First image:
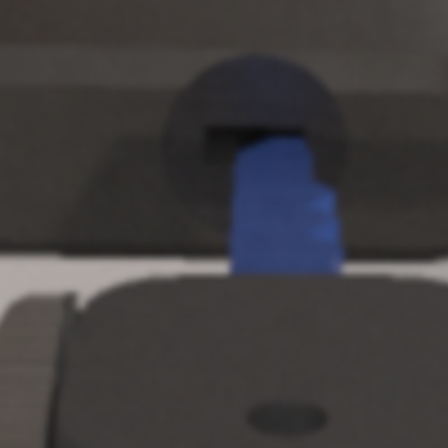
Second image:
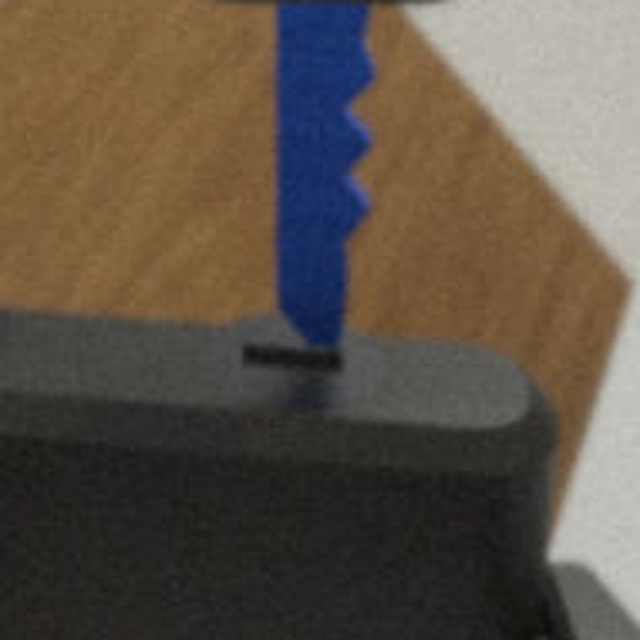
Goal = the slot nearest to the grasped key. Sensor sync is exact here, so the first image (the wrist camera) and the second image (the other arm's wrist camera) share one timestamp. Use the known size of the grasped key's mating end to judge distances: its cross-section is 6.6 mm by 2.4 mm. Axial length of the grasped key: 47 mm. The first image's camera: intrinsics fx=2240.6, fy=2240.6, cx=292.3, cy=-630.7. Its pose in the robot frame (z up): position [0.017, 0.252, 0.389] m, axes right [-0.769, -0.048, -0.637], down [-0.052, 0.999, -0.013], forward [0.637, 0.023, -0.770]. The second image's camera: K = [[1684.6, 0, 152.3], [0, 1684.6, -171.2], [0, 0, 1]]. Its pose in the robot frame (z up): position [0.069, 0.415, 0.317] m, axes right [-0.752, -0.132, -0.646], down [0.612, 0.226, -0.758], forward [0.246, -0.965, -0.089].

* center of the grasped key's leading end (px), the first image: [287, 157]
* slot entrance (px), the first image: [255, 146]
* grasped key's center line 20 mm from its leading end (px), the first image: [287, 272]
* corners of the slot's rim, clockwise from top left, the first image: [204, 124], [307, 127], [306, 167], [202, 165]
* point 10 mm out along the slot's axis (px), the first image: [257, 204]
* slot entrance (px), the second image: [292, 358]
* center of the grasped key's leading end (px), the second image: [323, 339]
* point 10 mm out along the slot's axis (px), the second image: [297, 227]
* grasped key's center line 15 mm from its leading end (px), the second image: [325, 134]
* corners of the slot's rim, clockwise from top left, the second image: [243, 344], [343, 352], [342, 373], [240, 365]
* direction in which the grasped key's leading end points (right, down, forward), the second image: [0.01, 0.98, 0.19]
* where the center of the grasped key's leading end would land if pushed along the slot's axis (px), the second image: [322, 361]
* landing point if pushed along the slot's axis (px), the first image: [286, 147]
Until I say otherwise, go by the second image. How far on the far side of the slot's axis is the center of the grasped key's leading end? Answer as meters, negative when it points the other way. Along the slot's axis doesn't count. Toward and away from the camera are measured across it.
-0.0001
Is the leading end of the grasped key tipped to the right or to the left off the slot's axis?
right
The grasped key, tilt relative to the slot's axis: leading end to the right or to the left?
right
